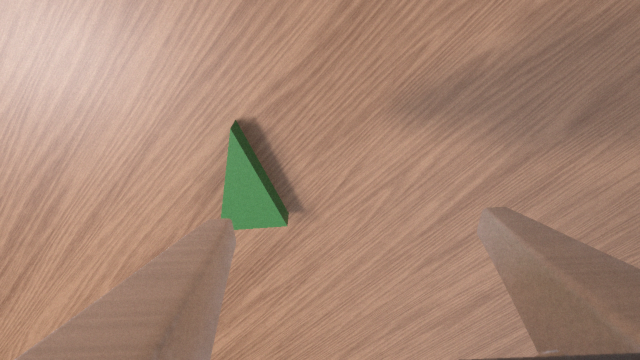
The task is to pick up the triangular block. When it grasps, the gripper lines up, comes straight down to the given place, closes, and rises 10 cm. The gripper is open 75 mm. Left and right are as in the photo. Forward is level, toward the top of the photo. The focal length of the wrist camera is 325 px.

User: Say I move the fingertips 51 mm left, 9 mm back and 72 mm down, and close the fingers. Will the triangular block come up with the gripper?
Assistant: Yes

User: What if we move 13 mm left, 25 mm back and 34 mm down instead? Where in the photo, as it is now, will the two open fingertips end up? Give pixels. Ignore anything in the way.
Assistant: (228, 225) and (401, 217)

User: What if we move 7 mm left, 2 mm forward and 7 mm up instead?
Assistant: (204, 240) and (467, 229)

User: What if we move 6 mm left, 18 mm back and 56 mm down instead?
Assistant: (251, 184) and (407, 178)
